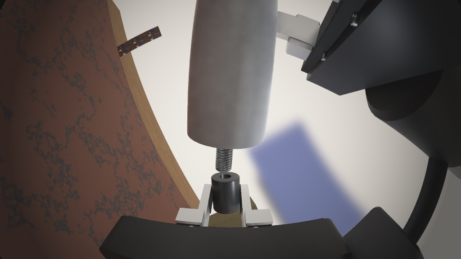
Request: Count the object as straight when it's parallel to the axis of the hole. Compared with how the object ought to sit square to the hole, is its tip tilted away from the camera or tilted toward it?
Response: Away from the camera

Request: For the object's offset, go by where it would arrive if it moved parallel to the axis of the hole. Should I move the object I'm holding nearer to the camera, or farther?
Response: I should move it farther.

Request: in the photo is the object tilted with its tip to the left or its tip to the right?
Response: left

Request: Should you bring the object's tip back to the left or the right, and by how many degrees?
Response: The right, 5.2°
